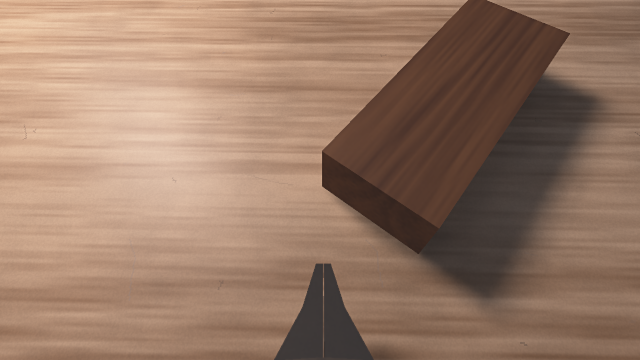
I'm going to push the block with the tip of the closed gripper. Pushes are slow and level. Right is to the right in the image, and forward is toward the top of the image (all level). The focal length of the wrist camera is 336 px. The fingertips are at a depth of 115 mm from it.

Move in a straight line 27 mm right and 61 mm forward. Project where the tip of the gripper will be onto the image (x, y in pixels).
[384, 130]

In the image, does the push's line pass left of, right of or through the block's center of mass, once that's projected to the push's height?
Left of it

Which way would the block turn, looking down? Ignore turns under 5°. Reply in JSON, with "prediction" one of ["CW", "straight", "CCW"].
{"prediction": "CW"}

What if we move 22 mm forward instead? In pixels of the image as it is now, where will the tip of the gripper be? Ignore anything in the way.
[323, 214]

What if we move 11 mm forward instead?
[323, 242]

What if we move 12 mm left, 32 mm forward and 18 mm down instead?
[295, 210]
